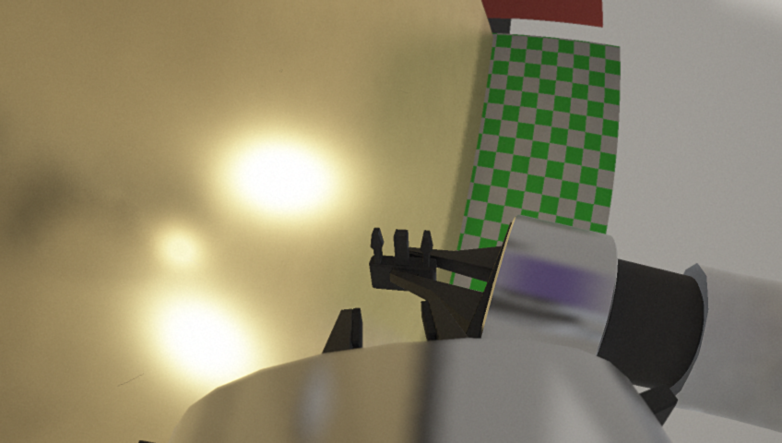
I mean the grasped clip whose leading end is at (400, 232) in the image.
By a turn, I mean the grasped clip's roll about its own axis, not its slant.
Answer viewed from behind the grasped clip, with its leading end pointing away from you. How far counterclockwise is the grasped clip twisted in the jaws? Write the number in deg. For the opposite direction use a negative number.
-16

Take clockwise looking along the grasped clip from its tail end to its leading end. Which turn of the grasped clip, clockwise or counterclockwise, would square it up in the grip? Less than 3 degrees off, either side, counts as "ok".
Counterclockwise
